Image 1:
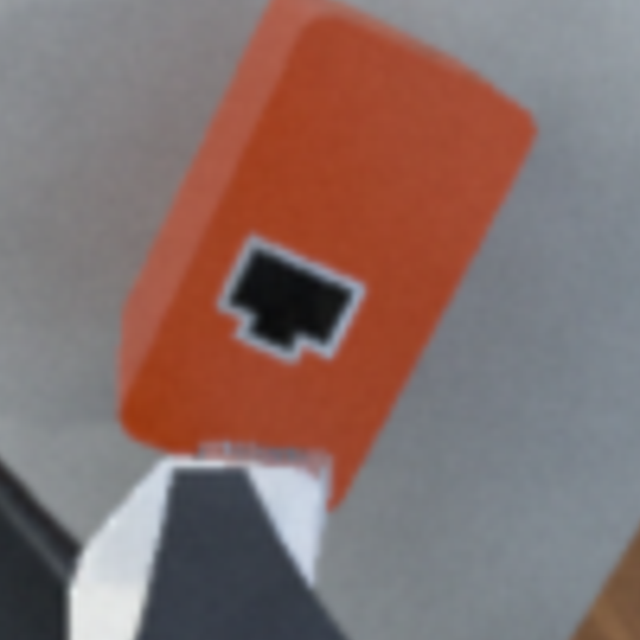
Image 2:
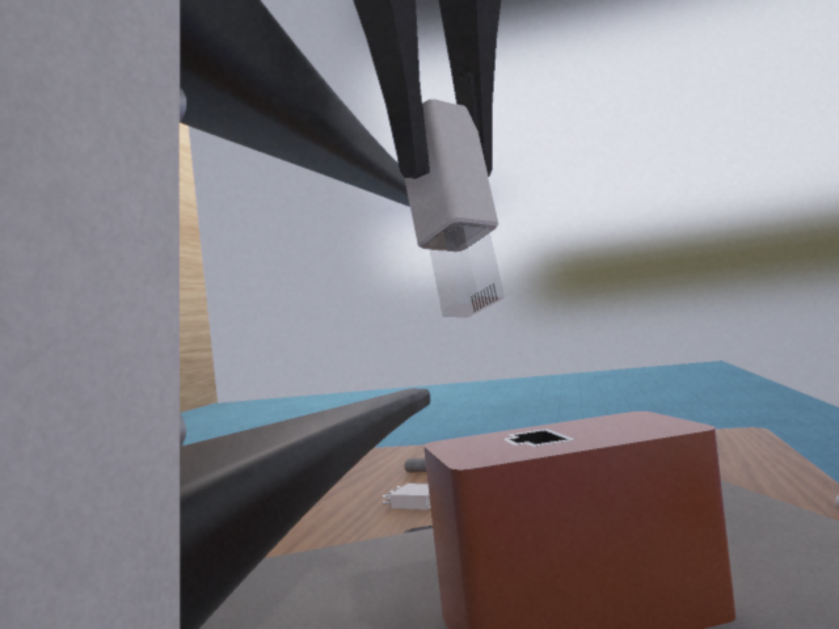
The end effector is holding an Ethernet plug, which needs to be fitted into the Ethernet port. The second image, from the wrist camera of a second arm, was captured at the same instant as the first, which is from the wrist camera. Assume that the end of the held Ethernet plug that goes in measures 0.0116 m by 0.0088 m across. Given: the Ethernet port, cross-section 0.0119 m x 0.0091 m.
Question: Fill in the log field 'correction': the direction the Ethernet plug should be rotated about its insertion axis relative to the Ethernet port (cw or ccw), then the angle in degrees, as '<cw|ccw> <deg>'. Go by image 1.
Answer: cw 24
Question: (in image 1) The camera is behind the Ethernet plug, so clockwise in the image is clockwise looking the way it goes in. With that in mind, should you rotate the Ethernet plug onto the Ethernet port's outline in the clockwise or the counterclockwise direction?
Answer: Rotate it in the clockwise direction.
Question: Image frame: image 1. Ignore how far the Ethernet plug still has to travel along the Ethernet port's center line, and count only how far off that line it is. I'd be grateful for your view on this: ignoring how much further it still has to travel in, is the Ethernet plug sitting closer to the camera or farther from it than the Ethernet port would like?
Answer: farther
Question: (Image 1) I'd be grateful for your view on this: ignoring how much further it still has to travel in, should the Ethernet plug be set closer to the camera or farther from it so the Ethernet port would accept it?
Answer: closer
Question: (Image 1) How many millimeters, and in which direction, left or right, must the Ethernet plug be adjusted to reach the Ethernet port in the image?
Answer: 6.9 mm, right
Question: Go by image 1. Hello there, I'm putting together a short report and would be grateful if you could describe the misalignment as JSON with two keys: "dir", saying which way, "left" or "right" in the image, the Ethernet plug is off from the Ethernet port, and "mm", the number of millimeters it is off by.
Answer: {"dir": "left", "mm": 6.9}
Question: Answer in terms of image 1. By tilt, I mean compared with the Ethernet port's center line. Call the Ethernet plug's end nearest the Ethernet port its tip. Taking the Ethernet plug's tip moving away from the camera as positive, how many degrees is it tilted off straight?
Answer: 10°
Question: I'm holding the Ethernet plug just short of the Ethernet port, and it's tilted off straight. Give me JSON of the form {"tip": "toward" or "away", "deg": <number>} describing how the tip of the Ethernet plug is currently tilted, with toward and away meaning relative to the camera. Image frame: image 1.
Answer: {"tip": "away", "deg": 10}
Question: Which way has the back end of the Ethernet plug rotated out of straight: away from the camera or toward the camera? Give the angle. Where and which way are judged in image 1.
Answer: Toward the camera, 10°
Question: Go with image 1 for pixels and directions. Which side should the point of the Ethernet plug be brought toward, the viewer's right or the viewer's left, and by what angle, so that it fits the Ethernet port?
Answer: The viewer's left, 13°
